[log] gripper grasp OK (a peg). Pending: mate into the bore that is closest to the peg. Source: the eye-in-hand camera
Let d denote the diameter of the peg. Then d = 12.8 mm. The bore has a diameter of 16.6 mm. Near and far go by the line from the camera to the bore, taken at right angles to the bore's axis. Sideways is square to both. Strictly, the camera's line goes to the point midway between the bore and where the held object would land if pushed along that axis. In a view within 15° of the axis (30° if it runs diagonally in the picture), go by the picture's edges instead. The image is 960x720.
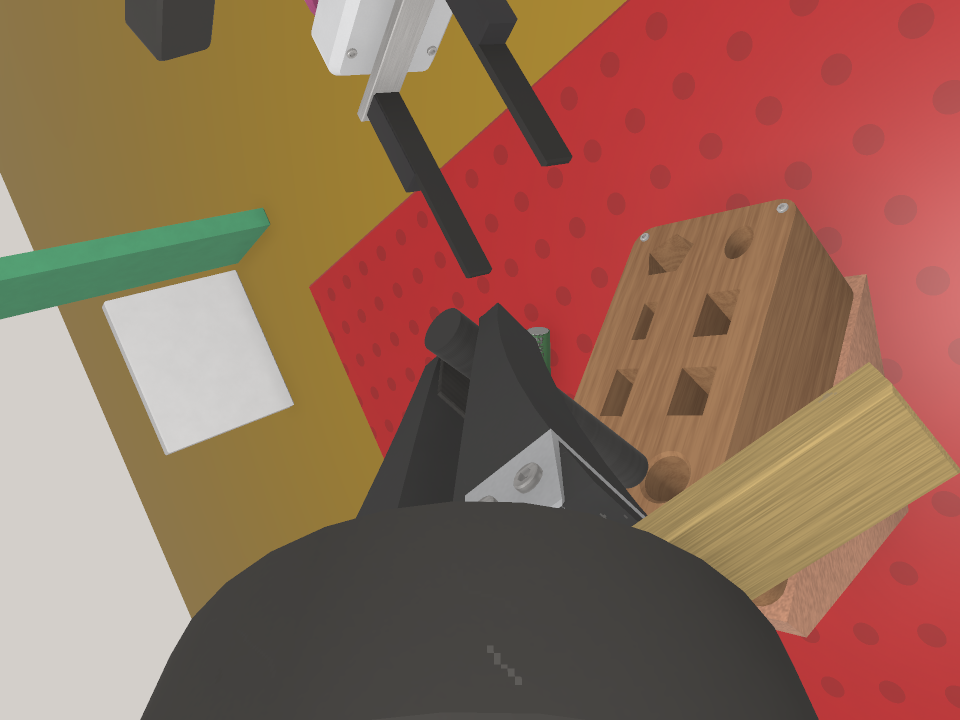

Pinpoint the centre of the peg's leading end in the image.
[631, 470]

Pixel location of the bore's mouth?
[664, 476]

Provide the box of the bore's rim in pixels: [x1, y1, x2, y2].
[642, 454, 687, 499]

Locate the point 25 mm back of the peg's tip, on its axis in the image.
[586, 436]

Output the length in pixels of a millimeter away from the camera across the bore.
2.4

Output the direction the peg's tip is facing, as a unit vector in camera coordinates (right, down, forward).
[0.66, 0.49, 0.56]

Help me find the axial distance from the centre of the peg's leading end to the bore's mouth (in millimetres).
11.8

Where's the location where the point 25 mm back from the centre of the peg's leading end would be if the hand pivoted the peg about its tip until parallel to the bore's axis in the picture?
[586, 432]

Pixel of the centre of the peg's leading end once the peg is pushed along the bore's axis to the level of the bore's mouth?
[650, 486]

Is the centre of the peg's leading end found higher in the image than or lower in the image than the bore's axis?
lower

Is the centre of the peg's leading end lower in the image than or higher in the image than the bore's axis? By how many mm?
5.4 mm lower

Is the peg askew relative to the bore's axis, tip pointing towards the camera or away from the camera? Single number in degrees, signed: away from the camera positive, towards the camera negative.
2

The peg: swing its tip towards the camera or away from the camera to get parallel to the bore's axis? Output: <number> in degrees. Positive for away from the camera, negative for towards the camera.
-2

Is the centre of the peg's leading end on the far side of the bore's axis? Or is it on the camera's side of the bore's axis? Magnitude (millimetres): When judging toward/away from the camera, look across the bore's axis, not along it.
1.9 mm to the far side

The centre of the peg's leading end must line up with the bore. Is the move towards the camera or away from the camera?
towards
